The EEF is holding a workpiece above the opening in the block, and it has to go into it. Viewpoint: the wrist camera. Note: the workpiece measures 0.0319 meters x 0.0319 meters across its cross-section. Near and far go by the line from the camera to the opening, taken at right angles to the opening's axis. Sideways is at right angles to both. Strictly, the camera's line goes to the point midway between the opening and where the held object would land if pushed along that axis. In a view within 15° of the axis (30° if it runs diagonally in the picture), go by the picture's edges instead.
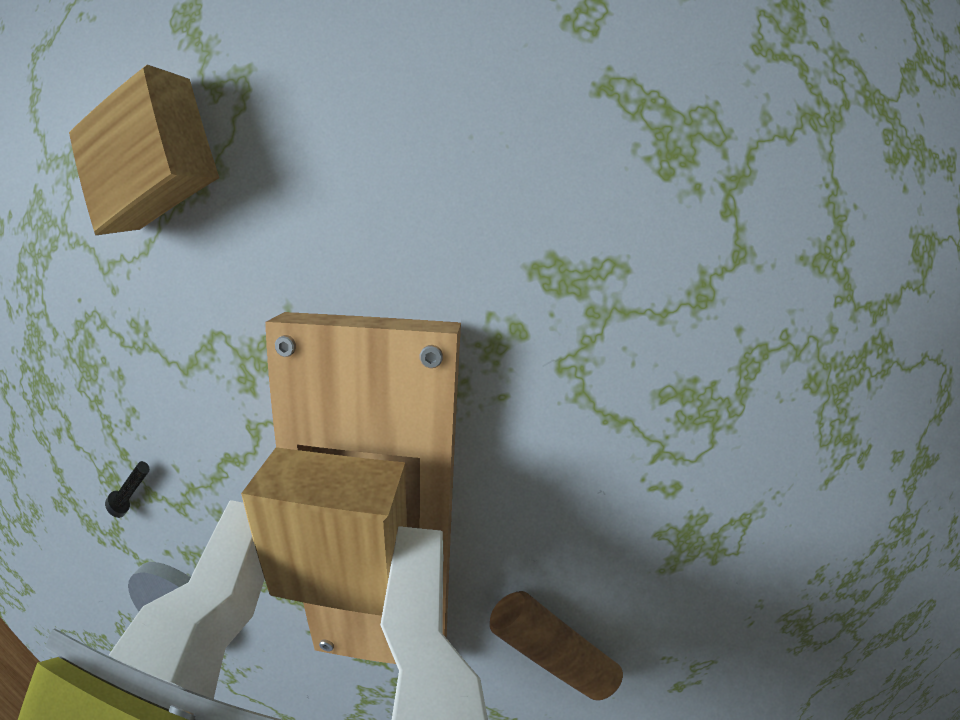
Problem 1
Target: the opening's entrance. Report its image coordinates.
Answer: [359, 504]

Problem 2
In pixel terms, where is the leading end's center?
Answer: [344, 506]

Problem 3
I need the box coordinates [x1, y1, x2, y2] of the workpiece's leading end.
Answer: [280, 448, 405, 556]

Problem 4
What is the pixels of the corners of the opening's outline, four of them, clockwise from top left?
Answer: [296, 444], [420, 457], [419, 557], [309, 542]

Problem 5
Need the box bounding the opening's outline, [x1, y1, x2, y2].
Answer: [296, 444, 420, 557]

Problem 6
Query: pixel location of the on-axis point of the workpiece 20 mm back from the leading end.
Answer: [320, 561]

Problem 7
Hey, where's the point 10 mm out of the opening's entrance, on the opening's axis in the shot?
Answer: [349, 526]

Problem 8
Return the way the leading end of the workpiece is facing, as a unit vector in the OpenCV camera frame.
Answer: [0.04, -0.36, 0.93]

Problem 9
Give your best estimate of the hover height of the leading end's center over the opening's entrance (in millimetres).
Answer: 7.4 mm

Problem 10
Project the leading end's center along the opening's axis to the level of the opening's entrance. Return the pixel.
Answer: [352, 490]

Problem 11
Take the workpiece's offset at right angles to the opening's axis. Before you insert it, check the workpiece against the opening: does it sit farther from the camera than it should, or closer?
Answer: Closer

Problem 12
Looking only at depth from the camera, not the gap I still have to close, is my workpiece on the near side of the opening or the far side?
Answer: It's on the near side.

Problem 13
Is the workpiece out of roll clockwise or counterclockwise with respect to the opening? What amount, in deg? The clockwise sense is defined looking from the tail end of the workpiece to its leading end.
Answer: 0°

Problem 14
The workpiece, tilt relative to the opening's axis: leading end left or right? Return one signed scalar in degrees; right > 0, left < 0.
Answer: -1

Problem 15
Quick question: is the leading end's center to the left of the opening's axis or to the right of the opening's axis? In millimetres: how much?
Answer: Left, 3.3 mm

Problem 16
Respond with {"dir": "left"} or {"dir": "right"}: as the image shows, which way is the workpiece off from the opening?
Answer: {"dir": "left"}

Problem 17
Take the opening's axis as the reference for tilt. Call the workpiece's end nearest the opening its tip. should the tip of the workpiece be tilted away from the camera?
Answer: yes

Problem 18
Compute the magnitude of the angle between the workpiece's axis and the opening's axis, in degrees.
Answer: 4°
